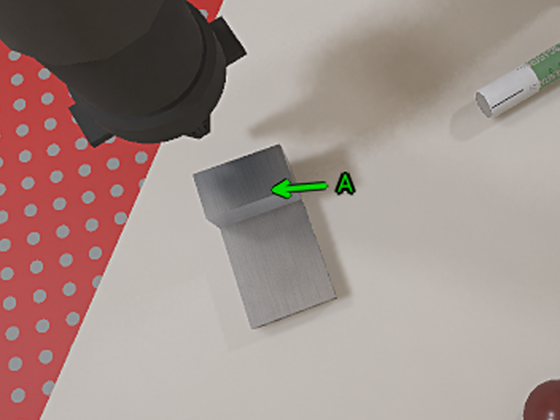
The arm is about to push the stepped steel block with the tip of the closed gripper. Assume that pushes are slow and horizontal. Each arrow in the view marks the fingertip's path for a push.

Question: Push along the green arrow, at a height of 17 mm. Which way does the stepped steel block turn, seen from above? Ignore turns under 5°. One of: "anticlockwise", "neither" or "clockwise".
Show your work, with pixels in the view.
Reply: The push goes from (324, 185) to (274, 189).
In the view, it goes mostly left.
The center of mass is at (261, 218).
The push's line passes above the center of mass.
Pushing left, above the center of mass, turns it counterclockwise.
Answer: anticlockwise
